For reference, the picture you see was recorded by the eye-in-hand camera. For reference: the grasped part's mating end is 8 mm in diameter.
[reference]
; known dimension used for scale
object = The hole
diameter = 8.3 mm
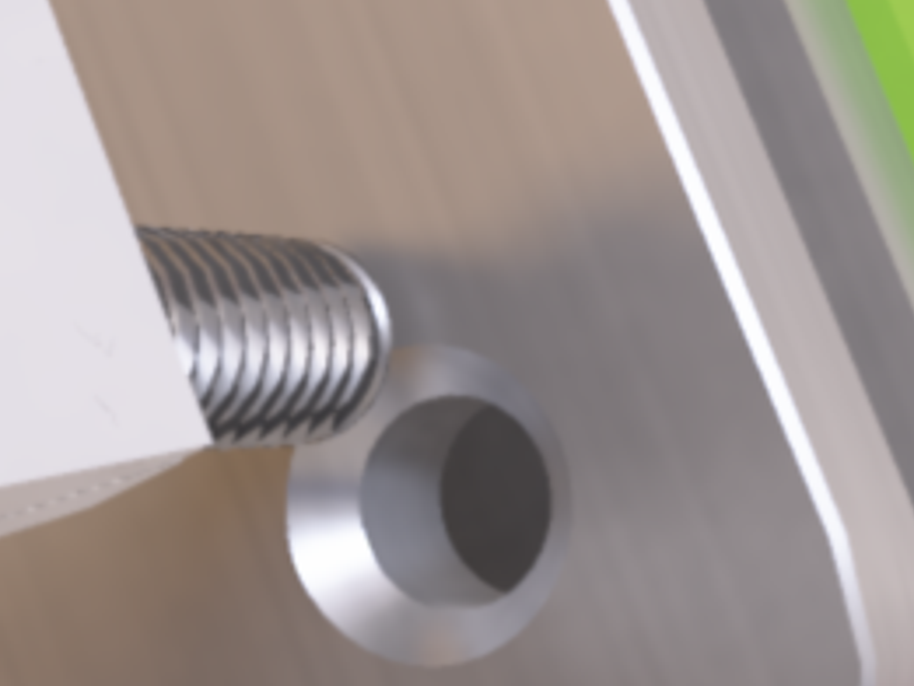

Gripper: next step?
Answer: Move the grasped part 6.3 mm toward the bottom of the picture and 4.3 mm to the near side. Then guide it straight in.
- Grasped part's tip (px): (304, 342)
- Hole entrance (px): (427, 505)
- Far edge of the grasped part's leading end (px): (216, 346)
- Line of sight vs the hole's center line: 32 degrees
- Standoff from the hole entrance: 1.1 mm
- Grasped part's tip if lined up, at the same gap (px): (410, 506)
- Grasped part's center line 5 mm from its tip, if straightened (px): (222, 341)
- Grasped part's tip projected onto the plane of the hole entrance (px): (322, 342)
